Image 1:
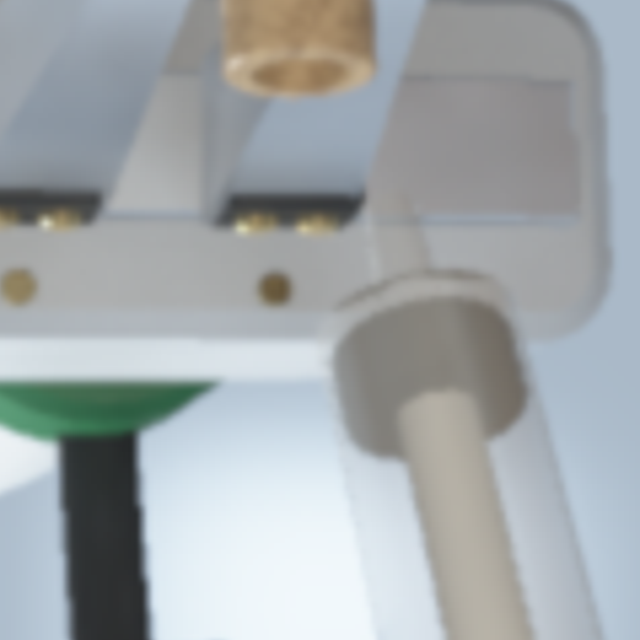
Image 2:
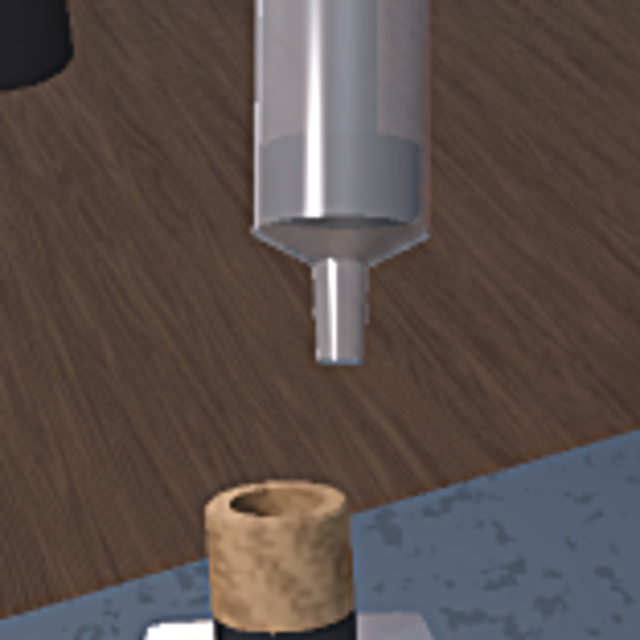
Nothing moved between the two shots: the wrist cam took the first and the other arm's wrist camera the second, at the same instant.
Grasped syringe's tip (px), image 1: [389, 206]
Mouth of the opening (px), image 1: [300, 75]
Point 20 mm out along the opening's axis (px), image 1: [308, 305]
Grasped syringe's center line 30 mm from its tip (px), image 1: [463, 528]
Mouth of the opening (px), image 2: [276, 501]
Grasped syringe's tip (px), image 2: [340, 362]
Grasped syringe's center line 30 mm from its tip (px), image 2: [342, 47]
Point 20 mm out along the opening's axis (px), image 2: [261, 286]
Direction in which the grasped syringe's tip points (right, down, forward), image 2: [-0.03, 0.98, -0.22]
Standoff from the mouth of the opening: 12 mm
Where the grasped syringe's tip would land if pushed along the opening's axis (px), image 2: [348, 490]
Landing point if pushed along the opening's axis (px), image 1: [383, 68]
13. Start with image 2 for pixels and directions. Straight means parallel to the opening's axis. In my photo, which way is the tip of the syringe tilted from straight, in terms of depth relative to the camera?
Toward the camera
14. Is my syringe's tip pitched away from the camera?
No.
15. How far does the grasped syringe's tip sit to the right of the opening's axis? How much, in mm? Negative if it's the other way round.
7
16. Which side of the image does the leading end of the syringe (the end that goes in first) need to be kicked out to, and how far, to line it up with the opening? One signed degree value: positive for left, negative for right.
-4°
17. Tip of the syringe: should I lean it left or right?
Right.
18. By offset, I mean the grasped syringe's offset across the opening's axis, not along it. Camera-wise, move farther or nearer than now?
Nearer
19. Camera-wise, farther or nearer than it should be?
Farther
